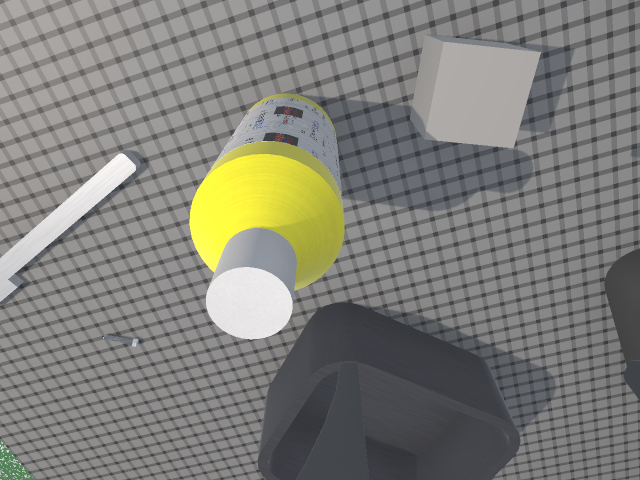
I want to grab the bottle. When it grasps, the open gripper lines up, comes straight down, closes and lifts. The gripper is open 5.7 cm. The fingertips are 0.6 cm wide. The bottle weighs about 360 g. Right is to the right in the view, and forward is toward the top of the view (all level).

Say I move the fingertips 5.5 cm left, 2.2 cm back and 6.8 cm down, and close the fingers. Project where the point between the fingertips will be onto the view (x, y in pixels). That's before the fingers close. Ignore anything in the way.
(270, 285)

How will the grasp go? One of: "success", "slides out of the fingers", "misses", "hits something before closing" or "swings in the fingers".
success
